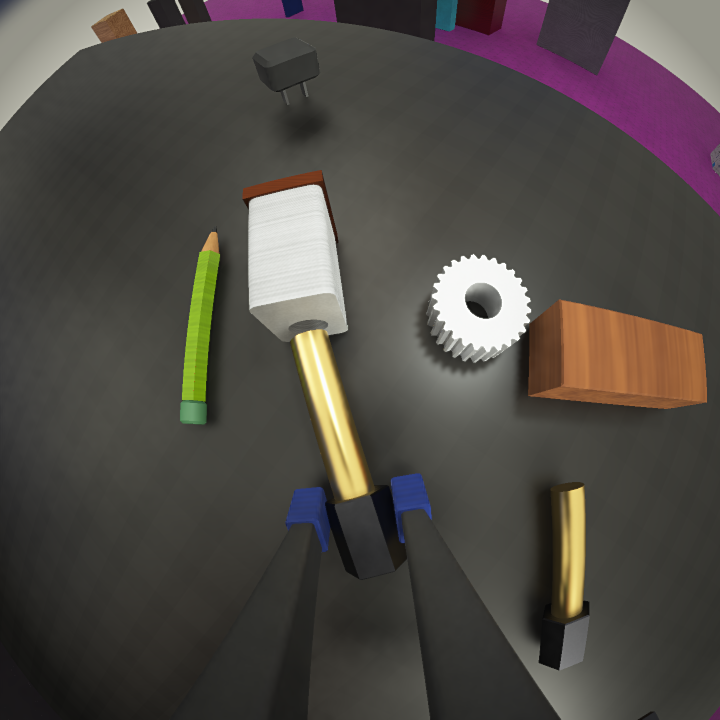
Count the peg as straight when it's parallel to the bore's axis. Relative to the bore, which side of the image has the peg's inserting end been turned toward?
Left

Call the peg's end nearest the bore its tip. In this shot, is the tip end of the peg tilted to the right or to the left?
It's tilted to the left.

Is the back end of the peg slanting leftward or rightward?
It slants rightward.
